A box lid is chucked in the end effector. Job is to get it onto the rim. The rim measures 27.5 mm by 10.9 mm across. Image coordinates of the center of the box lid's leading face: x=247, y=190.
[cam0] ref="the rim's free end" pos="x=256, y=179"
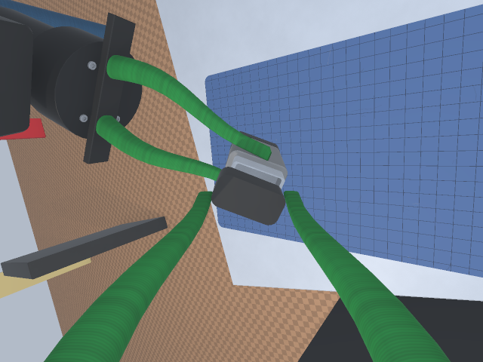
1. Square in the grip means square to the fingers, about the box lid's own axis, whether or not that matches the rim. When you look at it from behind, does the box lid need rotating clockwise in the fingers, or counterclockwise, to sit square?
counterclockwise

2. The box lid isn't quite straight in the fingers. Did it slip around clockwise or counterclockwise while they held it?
It slipped around clockwise, 23 degrees.

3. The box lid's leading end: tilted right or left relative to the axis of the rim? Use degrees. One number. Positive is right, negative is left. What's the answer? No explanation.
-2

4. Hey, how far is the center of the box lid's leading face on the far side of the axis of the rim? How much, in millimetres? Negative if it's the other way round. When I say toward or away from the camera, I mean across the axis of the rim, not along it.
+5.6

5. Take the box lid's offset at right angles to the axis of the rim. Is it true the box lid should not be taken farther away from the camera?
Yes
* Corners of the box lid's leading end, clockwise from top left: x=223, y=163, x=284, y=187, x=271, y=215, x=211, y=193
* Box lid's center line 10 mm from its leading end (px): x=248, y=198
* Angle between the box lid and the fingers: 2°
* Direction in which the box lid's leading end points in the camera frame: [0.00, -0.33, 0.94]
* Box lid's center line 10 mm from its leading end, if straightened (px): x=247, y=198
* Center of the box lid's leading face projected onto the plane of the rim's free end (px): x=247, y=190
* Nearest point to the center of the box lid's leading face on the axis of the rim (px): x=256, y=180
